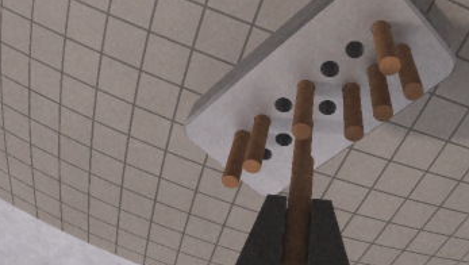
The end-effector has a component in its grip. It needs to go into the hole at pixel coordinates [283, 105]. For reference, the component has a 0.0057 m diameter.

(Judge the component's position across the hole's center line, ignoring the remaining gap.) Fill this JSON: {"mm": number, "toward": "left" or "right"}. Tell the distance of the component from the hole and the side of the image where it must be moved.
{"mm": 8, "toward": "left"}
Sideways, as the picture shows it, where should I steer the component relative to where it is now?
Further left
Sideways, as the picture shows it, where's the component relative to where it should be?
Too far right
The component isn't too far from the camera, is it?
No, it isn't.
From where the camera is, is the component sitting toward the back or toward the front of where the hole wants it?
front
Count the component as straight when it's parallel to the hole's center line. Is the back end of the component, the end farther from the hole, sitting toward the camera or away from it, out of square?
Toward the camera
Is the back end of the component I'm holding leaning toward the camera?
Yes.
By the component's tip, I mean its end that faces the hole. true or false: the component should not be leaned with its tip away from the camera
true
